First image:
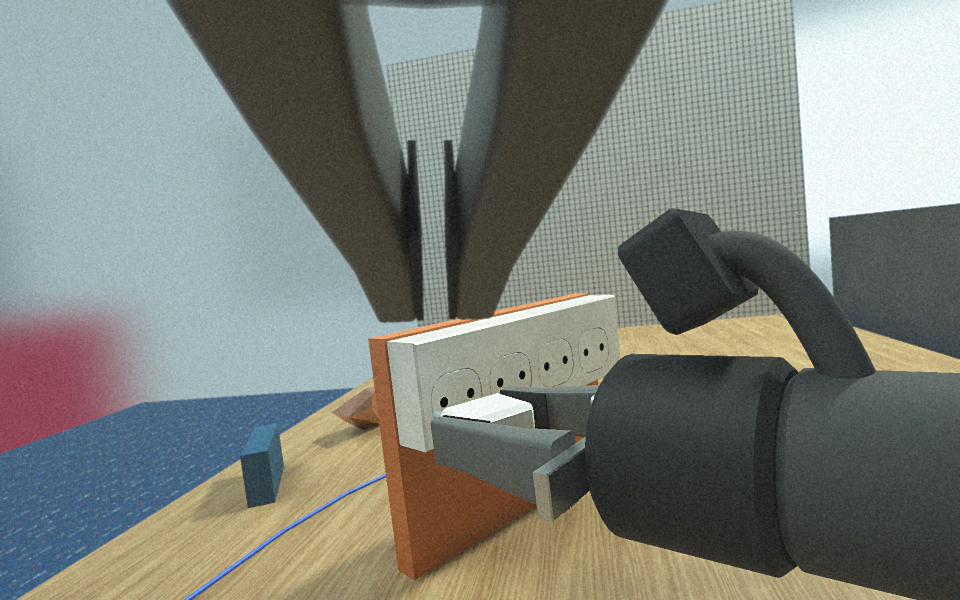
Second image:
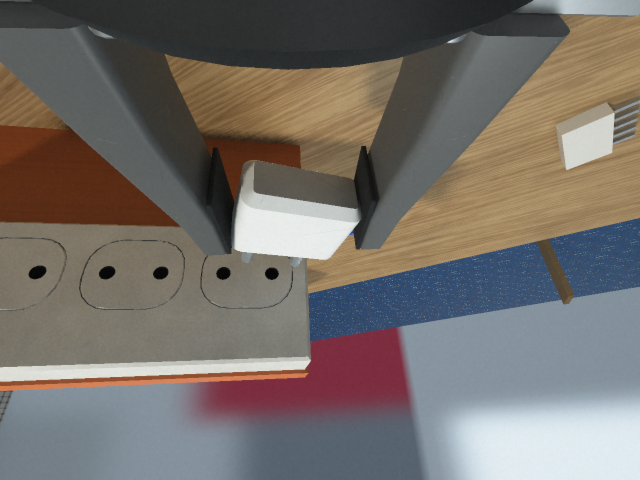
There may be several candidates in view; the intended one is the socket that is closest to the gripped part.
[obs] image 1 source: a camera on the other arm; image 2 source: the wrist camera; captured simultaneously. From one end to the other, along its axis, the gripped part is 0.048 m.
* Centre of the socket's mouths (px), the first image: [457, 397]
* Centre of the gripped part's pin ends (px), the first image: [452, 409]
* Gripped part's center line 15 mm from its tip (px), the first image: [467, 415]
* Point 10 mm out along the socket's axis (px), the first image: [470, 399]
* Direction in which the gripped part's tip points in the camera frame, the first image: [-0.54, -0.03, 0.84]
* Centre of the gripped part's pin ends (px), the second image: [270, 260]
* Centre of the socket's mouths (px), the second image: [247, 273]
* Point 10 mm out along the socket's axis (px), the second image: [246, 262]
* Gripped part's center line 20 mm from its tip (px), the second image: [283, 235]
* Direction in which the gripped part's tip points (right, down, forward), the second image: [-0.34, 0.49, 0.80]
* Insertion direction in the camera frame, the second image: [-0.15, 0.49, 0.86]
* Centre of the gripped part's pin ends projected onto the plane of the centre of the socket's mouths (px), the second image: [270, 265]
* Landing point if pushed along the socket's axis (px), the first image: [445, 408]
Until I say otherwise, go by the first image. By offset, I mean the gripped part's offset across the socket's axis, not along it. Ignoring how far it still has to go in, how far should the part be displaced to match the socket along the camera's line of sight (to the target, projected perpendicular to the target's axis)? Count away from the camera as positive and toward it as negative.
+7 mm
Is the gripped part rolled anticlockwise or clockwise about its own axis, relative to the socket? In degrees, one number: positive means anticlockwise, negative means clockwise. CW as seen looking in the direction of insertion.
0.7
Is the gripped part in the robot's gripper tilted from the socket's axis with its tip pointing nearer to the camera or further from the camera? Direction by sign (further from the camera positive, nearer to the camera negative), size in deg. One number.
10.3
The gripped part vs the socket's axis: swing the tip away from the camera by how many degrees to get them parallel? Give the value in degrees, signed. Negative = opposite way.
-10.3
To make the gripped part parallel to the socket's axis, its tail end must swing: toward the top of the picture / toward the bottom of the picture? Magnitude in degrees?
5.4° up
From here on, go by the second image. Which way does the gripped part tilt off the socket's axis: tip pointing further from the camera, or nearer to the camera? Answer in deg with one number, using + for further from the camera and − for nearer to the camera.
-0.3
